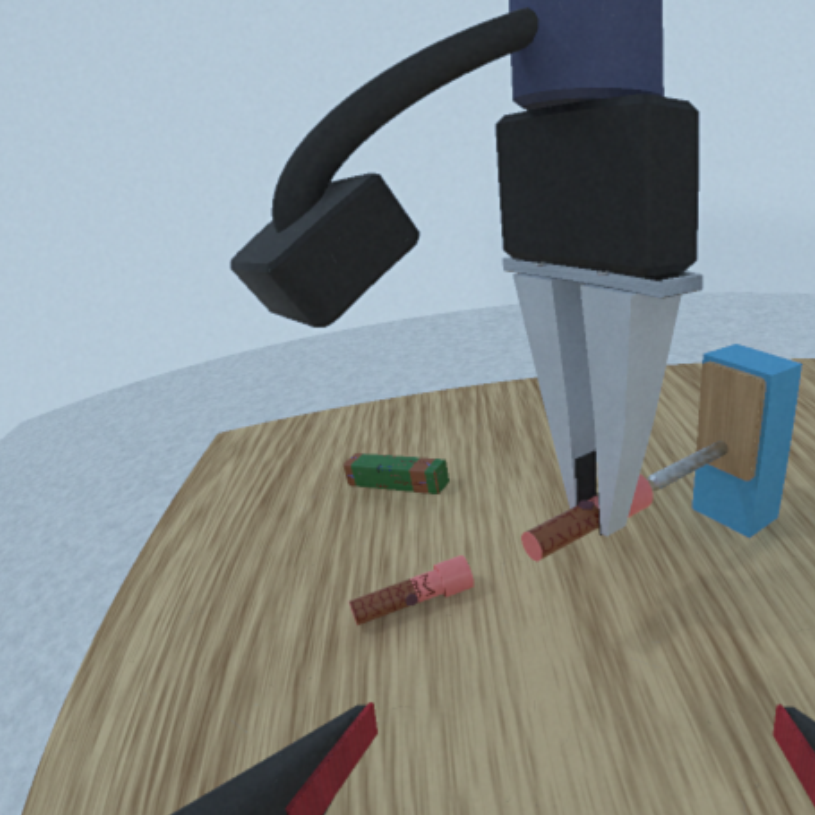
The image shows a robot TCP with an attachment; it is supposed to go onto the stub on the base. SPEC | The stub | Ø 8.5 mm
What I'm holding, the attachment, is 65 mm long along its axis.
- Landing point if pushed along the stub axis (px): (655, 481)
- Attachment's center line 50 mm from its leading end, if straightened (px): (558, 532)
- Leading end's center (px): (639, 489)
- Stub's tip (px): (651, 484)
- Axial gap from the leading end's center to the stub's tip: 11.8 mm
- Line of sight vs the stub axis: 50°
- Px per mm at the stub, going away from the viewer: 1.3
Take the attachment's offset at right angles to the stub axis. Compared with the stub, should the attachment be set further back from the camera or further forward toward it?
Further back
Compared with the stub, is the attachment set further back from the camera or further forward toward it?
Further forward
